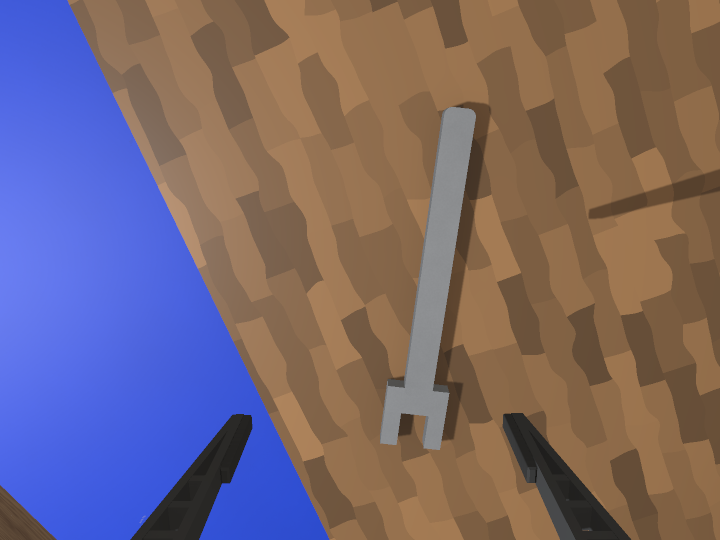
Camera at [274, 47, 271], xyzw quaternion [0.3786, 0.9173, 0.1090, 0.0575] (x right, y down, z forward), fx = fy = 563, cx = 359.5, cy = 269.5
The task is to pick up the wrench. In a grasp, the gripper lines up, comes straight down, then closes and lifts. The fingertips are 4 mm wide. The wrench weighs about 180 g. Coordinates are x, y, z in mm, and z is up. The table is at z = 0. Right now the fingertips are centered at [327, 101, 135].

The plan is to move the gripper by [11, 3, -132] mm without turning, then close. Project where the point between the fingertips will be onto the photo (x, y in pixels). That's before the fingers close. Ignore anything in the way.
[364, 305]

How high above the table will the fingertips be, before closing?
2 mm

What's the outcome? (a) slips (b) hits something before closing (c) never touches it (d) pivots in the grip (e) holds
b
